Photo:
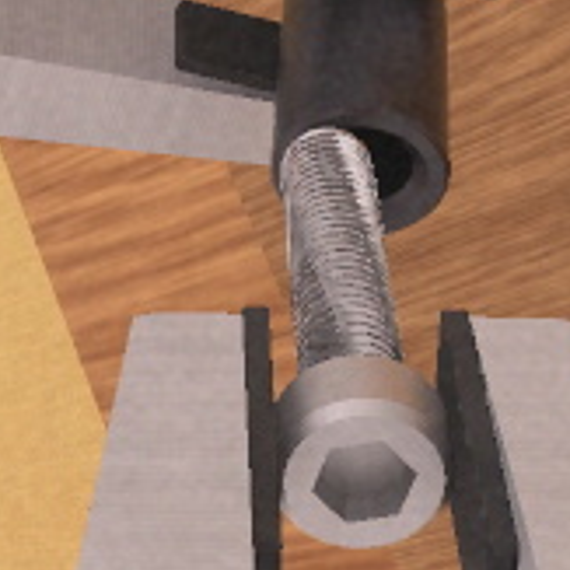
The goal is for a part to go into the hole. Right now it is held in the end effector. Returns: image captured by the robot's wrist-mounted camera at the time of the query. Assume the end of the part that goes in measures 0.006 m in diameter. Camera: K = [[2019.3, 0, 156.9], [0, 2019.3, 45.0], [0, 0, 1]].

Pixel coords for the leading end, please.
(326, 166)
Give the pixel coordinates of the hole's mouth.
(359, 177)
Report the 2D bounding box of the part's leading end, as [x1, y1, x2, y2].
[281, 126, 371, 204]
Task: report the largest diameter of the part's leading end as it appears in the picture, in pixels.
89 px
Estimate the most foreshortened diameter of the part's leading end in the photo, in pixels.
77 px
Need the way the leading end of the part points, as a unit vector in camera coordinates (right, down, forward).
[0.02, -0.42, 0.91]
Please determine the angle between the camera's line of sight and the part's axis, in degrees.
28.7 degrees
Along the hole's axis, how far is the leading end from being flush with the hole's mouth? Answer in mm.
2.8 mm
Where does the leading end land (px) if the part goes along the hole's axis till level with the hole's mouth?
(327, 137)
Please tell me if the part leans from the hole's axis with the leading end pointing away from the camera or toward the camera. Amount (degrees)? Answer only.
Away, 15.0 degrees
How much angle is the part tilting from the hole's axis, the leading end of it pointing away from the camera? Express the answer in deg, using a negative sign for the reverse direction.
15.0
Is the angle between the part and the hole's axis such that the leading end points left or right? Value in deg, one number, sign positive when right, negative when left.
-4.7
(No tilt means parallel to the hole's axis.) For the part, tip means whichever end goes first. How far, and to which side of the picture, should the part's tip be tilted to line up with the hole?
4.7° to the right
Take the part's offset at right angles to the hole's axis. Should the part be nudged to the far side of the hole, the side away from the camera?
Yes
